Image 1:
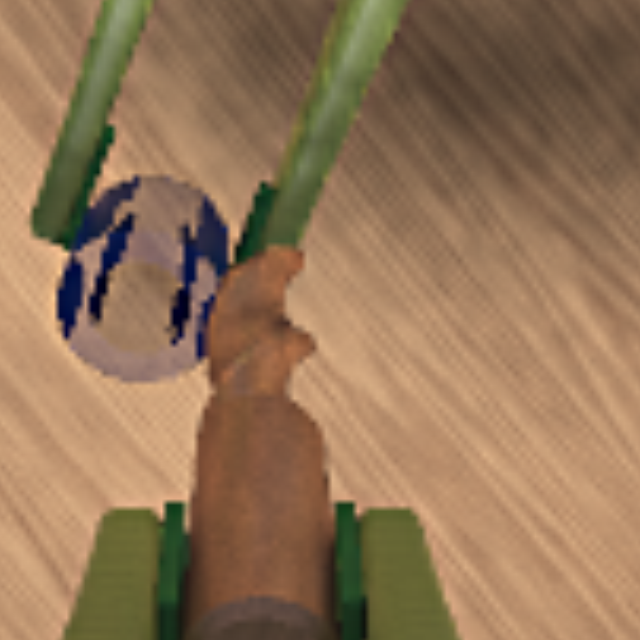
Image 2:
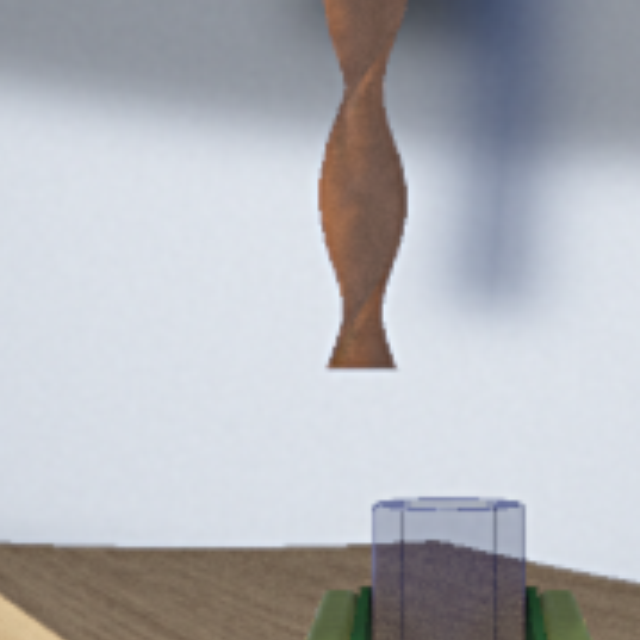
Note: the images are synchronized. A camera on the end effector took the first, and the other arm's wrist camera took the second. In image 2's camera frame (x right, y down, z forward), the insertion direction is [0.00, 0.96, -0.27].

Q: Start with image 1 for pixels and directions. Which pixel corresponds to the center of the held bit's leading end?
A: (260, 276)
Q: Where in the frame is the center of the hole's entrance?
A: (139, 308)
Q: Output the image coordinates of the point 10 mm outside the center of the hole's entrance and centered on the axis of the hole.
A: (132, 338)
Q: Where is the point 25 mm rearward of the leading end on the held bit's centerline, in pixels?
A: (260, 358)
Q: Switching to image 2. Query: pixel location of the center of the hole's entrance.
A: (448, 504)
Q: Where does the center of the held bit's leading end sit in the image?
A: (362, 369)
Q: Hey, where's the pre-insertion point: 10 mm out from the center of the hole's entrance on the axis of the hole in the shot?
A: (448, 423)
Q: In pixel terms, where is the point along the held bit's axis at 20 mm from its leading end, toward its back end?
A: (363, 192)
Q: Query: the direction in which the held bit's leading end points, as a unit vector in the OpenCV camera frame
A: [0.01, 0.97, -0.25]
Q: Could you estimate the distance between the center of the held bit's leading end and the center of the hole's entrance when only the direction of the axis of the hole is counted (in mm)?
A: 16.3
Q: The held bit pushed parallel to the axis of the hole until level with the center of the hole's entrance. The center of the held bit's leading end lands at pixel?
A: (361, 515)
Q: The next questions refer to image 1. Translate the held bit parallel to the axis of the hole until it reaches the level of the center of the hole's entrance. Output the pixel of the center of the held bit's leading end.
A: (262, 230)
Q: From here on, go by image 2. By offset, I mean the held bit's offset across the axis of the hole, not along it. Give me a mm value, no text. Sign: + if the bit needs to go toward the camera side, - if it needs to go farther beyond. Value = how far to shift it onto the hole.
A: -13.4
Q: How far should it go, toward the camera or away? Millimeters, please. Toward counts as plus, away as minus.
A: -13.4 mm
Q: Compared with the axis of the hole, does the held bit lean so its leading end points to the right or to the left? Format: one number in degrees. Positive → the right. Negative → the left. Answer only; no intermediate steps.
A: 1
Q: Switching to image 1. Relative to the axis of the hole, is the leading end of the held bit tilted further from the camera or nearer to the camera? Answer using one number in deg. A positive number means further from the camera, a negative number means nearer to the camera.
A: 1
